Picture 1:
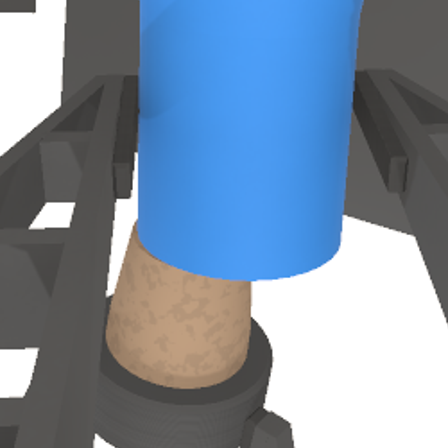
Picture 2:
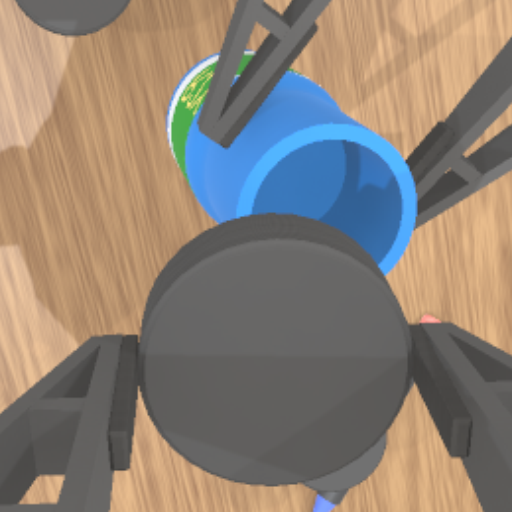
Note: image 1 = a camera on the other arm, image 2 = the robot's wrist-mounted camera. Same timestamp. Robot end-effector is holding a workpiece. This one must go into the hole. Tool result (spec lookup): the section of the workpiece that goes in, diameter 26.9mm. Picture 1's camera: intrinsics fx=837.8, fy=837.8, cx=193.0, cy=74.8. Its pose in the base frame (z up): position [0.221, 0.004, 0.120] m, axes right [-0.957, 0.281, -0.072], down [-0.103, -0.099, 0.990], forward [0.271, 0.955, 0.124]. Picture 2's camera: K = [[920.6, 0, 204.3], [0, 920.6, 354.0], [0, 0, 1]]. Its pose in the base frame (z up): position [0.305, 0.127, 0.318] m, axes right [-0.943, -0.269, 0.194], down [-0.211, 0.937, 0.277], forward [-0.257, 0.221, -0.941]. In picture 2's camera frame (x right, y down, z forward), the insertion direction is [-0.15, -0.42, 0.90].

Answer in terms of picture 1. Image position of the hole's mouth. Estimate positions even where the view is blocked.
[238, 230]
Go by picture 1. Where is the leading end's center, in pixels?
[192, 235]
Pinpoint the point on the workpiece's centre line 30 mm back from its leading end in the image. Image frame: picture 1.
[172, 368]
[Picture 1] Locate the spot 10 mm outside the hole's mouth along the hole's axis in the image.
[236, 284]
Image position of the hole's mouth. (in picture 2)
[327, 217]
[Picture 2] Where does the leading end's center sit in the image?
[258, 278]
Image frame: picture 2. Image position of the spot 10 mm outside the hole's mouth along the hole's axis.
[343, 234]
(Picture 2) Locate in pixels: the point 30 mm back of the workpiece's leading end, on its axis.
[272, 354]
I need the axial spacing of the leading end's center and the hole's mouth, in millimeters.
8.3 mm
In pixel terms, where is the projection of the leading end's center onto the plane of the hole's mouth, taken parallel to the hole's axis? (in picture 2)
[248, 262]
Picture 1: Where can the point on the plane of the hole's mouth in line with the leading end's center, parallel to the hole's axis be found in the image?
[194, 193]
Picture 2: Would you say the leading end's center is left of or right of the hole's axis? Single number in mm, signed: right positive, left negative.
-14.0
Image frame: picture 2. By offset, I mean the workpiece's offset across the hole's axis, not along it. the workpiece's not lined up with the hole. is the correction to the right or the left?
to the right
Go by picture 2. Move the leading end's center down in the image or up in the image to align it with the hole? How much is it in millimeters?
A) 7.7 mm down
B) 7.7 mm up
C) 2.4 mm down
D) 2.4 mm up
B
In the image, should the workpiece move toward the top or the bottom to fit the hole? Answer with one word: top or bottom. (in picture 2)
top
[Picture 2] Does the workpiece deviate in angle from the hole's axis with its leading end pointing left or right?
right
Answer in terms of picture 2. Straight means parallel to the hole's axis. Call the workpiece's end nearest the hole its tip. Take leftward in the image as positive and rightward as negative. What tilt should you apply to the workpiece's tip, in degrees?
8°
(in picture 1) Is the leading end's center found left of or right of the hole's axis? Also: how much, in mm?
left, 7.9 mm
